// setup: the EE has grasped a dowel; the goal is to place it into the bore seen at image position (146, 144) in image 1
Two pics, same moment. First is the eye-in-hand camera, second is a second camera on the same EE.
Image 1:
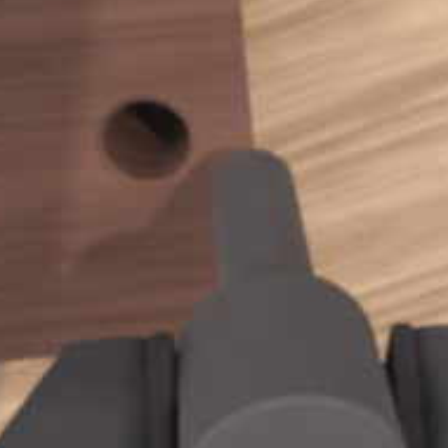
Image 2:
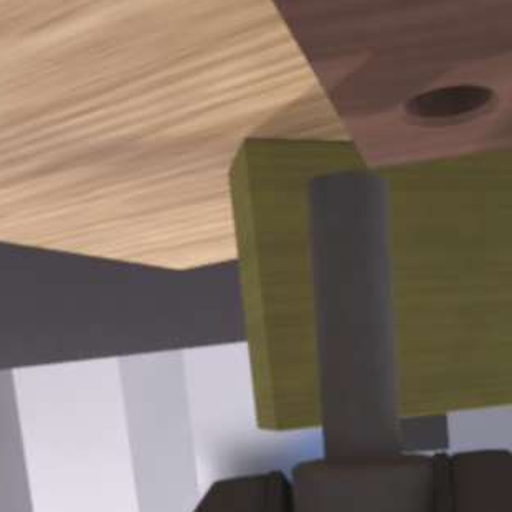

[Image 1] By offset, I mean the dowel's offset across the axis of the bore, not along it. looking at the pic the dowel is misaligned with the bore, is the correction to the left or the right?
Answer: to the left
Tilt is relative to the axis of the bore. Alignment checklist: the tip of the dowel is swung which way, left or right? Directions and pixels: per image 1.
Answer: left
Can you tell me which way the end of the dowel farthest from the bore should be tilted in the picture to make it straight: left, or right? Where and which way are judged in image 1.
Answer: Left
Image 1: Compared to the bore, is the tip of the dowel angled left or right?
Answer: Left.
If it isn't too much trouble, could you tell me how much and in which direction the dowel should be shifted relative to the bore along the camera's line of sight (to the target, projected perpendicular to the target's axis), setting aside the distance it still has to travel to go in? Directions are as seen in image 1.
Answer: 1 mm toward the camera
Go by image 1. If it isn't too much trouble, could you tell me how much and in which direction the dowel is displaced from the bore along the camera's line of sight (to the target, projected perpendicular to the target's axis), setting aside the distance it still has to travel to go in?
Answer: 1 mm away from the camera
